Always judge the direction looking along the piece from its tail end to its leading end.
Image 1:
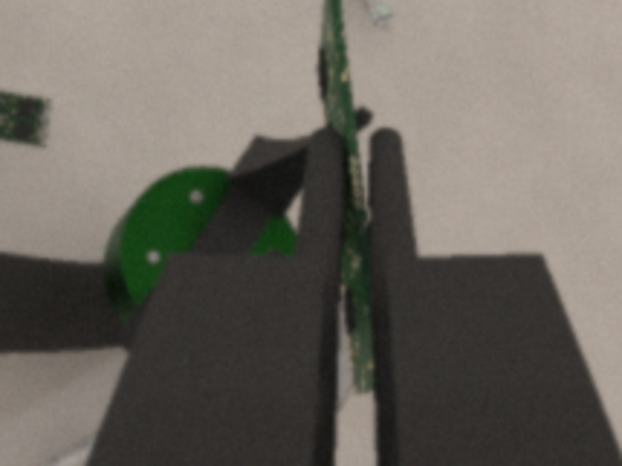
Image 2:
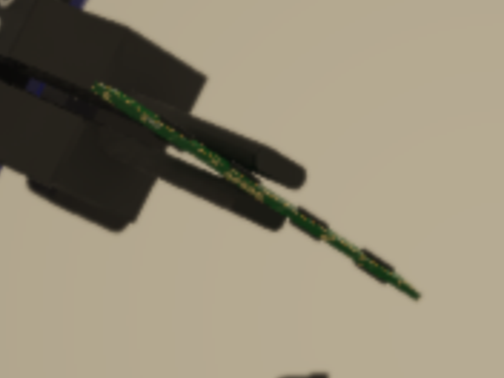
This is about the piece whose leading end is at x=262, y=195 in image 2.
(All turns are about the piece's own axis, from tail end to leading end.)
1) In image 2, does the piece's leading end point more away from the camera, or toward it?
toward

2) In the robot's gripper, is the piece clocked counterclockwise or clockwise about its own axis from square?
counterclockwise

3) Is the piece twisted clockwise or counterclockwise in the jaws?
counterclockwise
